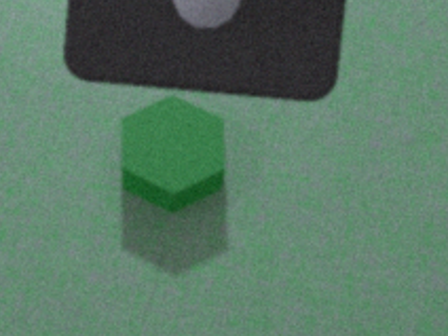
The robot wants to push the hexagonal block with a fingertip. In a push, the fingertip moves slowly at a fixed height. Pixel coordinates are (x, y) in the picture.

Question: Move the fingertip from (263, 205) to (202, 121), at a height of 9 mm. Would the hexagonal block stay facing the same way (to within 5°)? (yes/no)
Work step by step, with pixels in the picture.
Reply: In the picture, it goes mostly up.
The center of mass is at (172, 153).
The push's line passes right of the center of mass.
Pushing up, right of the center of mass, turns it counterclockwise.
Answer: no
